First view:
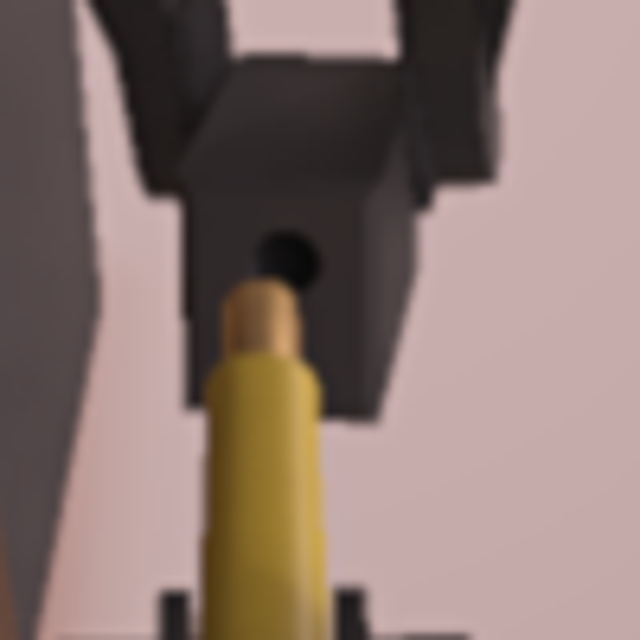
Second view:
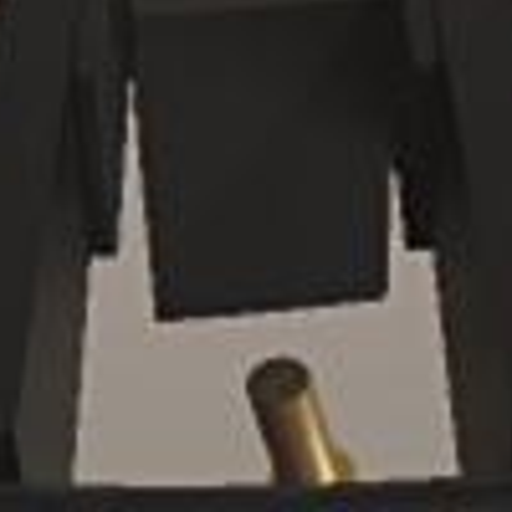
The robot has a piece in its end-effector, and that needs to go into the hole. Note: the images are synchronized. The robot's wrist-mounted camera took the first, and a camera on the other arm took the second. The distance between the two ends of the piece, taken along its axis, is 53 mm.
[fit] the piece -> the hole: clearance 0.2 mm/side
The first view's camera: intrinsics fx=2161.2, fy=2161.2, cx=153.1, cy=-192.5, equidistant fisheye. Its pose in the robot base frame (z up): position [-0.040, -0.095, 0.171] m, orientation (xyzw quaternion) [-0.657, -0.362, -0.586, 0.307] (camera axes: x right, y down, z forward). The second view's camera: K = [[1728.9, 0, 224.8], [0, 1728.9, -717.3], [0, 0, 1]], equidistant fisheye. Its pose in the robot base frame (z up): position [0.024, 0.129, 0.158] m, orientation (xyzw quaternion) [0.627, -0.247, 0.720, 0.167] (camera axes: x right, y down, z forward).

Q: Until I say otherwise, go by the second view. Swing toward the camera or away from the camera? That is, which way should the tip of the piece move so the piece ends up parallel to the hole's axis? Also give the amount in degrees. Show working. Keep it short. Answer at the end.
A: Tip at x=277, y=380
10 mm back along its center line: x=303, y=457
If it were straight, that would be at x=278, y=459
The difference has a component of 1.1 px away from the camera
At about 10.03 px/mm, that's 1.1 / 10.03 = 0.1 mm
Its tail end leans asin(0.1 / 10) = 1° that way, so its tip points toward the camera
So: Away, 1 degree
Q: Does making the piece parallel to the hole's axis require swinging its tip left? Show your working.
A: Tip at x=277, y=380
10 mm back along its center line: x=303, y=457
If it were straight, that would be at x=278, y=459
The difference has a component of 24.5 px right
At about 13.55 px/mm, that's 24.5 / 13.55 = 1.8 mm
Its tail end leans asin(1.8 / 10) = 10° that way, so its tip points left
So: No
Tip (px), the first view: x=260, y=310
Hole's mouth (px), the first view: x=285, y=262
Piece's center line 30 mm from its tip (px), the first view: x=262, y=547
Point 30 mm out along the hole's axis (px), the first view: x=203, y=472
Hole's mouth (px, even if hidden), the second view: x=270, y=256
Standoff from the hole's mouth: 11.6 mm
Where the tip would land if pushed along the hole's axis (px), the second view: x=276, y=275
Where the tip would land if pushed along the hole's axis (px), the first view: x=288, y=239
